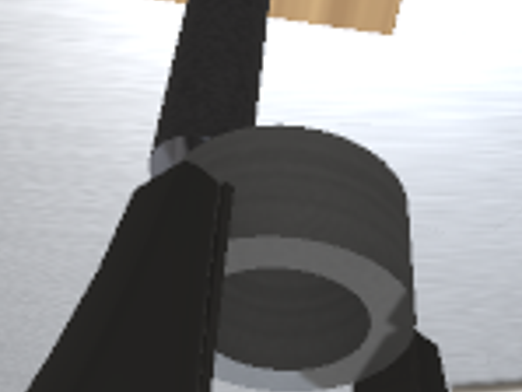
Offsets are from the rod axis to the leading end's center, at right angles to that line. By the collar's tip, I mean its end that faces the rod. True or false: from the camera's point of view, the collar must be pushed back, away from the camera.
True

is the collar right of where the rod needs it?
yes
